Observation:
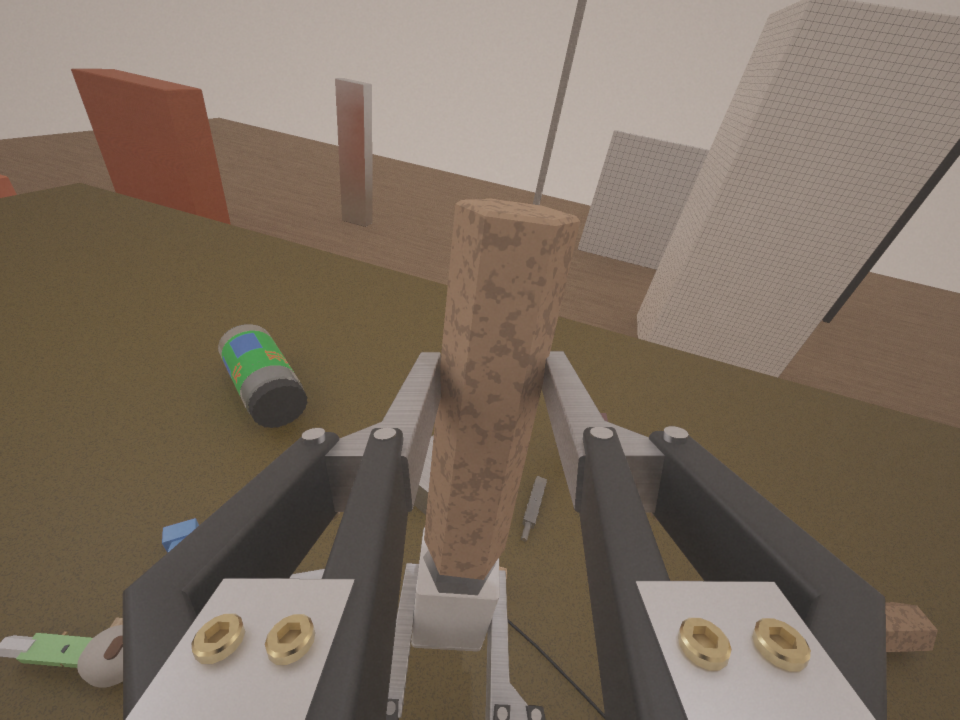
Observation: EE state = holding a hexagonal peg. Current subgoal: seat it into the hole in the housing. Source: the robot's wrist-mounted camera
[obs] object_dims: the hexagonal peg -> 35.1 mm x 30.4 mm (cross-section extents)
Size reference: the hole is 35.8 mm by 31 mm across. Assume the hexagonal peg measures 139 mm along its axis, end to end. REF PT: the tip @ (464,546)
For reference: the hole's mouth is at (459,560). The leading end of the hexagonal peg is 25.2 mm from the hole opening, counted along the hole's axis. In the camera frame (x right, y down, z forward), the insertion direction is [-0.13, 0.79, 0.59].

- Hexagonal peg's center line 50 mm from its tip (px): (478,456)
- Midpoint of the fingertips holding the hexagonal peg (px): (491,371)
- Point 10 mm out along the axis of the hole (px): (462,549)
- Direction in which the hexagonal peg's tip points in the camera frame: [-0.13, 0.88, 0.46]
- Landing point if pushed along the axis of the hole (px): (458,574)
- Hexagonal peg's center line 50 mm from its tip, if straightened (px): (479,473)

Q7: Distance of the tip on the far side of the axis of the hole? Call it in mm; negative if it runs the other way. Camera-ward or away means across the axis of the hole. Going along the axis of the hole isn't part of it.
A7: -7

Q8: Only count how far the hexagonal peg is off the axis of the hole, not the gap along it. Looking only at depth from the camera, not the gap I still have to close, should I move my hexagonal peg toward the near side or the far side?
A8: Toward the far side.

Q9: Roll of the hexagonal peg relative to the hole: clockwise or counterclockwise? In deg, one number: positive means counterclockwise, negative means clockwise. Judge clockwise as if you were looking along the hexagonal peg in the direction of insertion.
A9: -3

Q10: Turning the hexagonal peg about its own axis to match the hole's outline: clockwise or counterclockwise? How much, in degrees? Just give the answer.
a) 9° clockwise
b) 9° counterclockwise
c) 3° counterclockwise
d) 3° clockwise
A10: c

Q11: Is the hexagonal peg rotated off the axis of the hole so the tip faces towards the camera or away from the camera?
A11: Towards

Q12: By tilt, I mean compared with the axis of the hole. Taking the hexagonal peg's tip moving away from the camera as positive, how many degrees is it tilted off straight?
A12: -9°
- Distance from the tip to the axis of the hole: 7 mm
